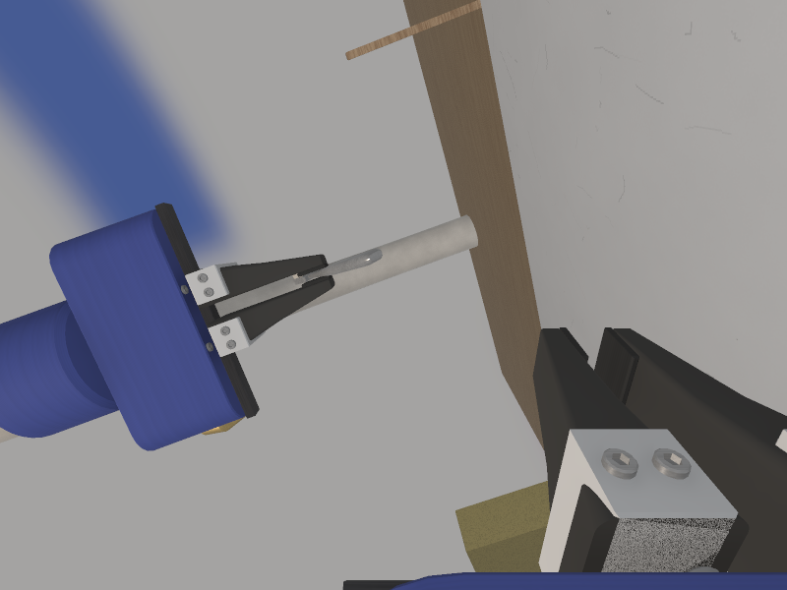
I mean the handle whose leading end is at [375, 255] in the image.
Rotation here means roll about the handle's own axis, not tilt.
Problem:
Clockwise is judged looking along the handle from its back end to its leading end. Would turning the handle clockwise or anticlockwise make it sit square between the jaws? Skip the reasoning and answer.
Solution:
Anticlockwise

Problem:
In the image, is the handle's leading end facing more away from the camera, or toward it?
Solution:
Toward
